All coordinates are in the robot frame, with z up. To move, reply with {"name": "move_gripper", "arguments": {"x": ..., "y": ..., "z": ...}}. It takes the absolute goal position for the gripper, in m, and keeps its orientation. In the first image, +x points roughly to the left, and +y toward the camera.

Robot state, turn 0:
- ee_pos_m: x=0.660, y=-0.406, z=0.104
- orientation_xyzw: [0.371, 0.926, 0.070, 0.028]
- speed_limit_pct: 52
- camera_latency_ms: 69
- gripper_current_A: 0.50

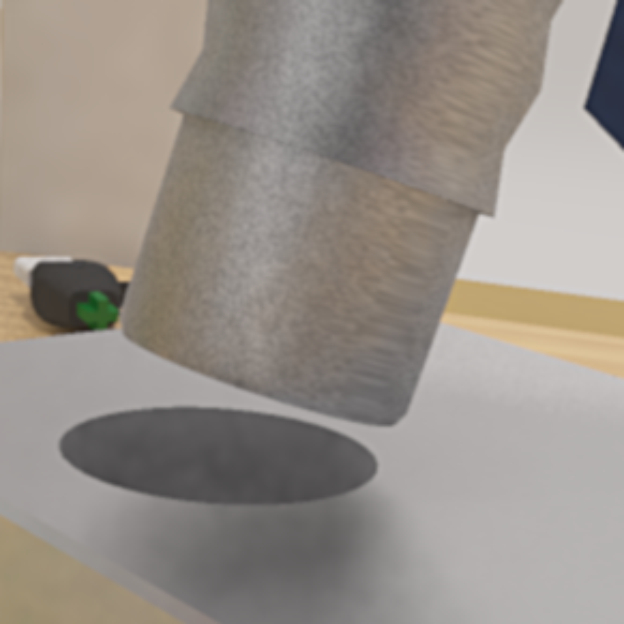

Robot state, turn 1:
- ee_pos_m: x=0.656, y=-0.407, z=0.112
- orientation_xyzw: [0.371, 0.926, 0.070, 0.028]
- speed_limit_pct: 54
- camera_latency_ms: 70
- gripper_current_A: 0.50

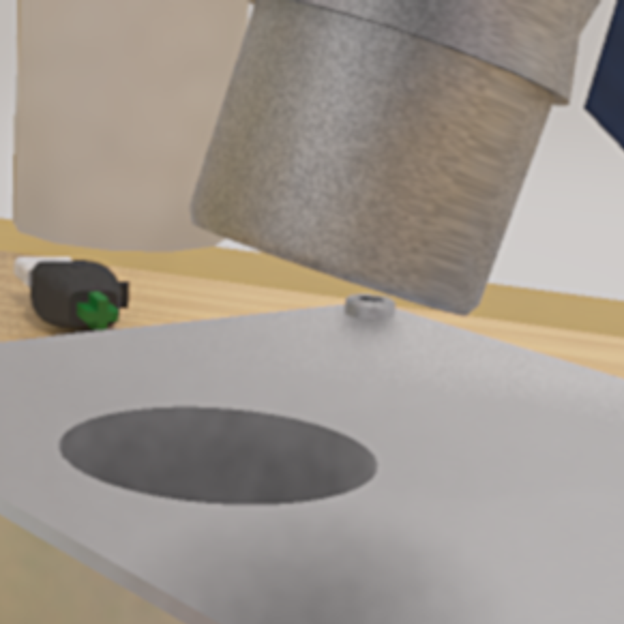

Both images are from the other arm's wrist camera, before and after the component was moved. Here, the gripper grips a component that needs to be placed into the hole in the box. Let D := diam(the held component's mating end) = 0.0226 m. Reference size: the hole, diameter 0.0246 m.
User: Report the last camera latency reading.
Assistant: 70 ms
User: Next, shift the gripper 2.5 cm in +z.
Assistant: {"name": "move_gripper", "arguments": {"x": 0.656, "y": -0.407, "z": 0.137}}
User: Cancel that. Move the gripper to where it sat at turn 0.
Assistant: {"name": "move_gripper", "arguments": {"x": 0.660, "y": -0.406, "z": 0.104}}
